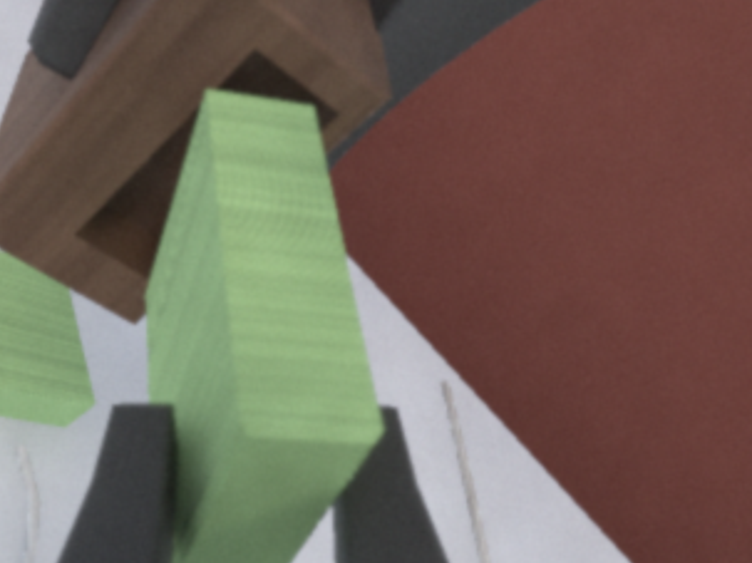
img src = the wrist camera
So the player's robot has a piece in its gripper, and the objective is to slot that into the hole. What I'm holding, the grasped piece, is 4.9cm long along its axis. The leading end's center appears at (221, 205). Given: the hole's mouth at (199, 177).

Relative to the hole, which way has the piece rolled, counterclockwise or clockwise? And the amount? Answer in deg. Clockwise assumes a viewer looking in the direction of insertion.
counterclockwise, 26°
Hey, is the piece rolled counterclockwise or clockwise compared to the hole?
counterclockwise
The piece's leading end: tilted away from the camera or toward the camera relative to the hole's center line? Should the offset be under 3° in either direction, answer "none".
toward
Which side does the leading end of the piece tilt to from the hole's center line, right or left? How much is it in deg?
left, 6°
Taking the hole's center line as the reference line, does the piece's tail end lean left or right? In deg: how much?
right, 6°
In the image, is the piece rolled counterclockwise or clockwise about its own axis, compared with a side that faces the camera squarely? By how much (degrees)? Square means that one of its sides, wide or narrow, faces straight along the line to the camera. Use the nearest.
clockwise, 18°
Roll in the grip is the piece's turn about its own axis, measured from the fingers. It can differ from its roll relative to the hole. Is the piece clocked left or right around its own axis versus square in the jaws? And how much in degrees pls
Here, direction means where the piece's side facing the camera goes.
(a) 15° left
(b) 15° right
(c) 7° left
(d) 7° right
b
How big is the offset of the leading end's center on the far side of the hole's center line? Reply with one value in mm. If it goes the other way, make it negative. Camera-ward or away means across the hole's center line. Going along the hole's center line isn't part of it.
+2.3
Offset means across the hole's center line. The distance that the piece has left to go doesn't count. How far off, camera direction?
2.3 mm too far from the camera.
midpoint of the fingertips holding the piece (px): (254, 427)
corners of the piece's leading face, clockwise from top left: (211, 91), (303, 106), (228, 295), (152, 287)
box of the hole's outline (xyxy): [73, 48, 340, 283]
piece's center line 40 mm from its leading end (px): (247, 458)
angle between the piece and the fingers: 6°
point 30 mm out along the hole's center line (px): (186, 332)
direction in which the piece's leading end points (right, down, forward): [-0.09, -0.75, 0.66]
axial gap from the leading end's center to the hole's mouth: 2.8 mm
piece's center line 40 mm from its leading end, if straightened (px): (208, 435)
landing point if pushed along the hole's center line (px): (221, 192)
